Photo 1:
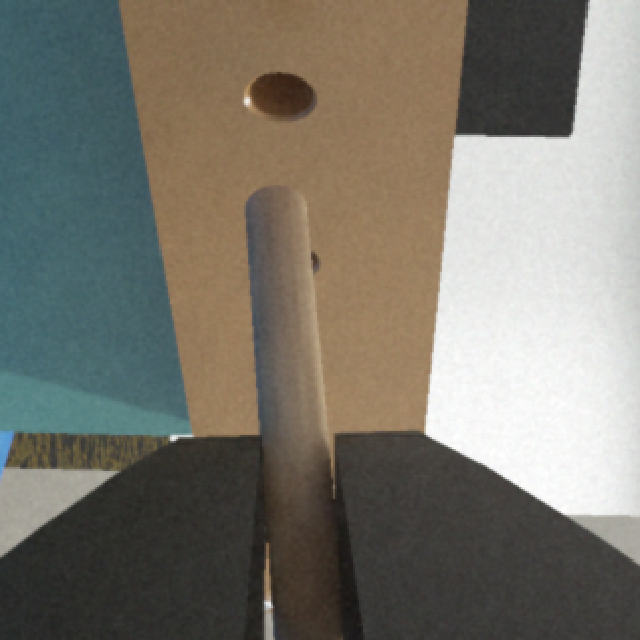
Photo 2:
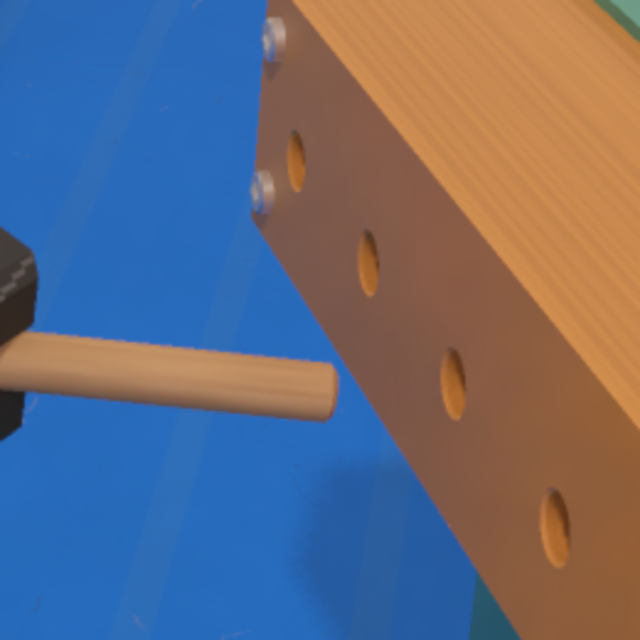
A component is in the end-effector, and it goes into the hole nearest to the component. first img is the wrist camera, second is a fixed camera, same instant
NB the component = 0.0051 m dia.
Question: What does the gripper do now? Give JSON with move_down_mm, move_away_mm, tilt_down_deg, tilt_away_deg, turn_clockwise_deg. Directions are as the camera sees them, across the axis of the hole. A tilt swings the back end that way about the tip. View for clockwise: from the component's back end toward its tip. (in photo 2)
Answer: {"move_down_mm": -0.2, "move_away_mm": 0.5, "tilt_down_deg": 9, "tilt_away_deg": -4, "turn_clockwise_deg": 0}
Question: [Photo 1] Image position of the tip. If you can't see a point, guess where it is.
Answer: (275, 203)
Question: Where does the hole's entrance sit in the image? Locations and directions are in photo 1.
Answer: (280, 98)
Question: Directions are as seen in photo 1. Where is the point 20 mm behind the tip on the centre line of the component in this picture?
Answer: (290, 387)
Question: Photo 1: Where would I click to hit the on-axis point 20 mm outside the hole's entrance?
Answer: (269, 288)
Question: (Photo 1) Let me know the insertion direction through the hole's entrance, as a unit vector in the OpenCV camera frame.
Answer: [0.04, -0.89, 0.46]
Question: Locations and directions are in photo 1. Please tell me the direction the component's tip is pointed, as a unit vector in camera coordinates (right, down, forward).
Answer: [-0.07, -0.81, 0.59]
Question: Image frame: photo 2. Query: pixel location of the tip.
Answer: (332, 393)
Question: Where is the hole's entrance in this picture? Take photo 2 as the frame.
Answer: (453, 383)
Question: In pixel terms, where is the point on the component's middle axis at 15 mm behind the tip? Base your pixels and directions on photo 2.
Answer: (160, 375)
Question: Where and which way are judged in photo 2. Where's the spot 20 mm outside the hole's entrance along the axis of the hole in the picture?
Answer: (229, 397)
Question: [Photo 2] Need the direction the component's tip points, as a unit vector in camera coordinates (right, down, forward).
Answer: [0.99, 0.11, 0.13]
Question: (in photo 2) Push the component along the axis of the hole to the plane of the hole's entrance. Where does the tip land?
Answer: (455, 385)
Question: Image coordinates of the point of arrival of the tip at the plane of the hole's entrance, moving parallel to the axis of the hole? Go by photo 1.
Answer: (281, 102)
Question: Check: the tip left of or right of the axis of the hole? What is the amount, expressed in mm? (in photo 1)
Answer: 0.1 mm right
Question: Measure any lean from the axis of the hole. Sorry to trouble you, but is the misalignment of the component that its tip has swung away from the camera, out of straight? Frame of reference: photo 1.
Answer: Yes
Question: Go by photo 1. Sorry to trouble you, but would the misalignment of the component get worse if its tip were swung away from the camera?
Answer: Yes
